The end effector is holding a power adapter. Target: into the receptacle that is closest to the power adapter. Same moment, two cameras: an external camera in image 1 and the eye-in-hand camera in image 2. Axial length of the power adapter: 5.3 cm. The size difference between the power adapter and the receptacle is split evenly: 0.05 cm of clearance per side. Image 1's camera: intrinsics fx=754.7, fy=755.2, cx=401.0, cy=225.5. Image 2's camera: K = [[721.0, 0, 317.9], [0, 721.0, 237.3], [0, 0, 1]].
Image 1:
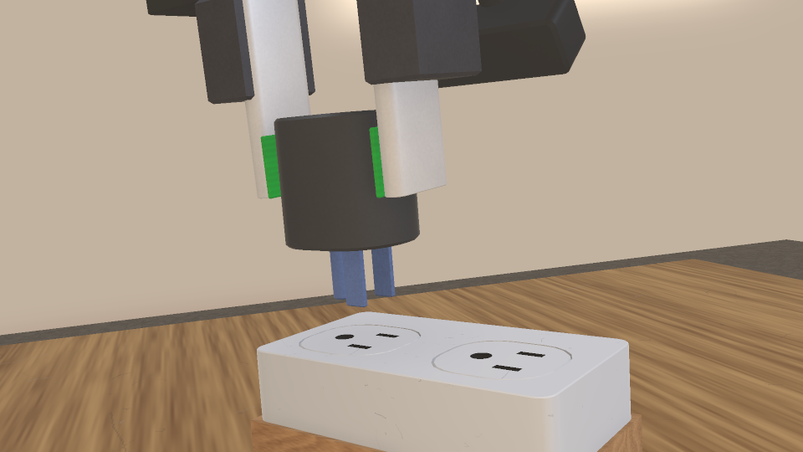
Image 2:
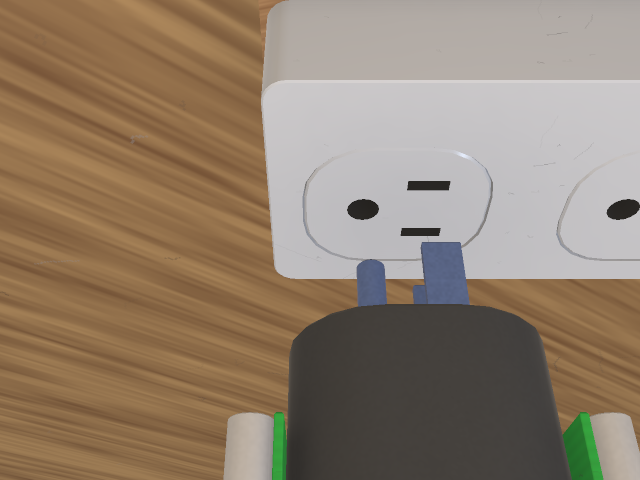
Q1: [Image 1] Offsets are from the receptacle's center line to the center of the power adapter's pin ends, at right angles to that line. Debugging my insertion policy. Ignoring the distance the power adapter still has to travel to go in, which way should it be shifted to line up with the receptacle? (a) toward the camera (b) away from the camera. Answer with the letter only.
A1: b
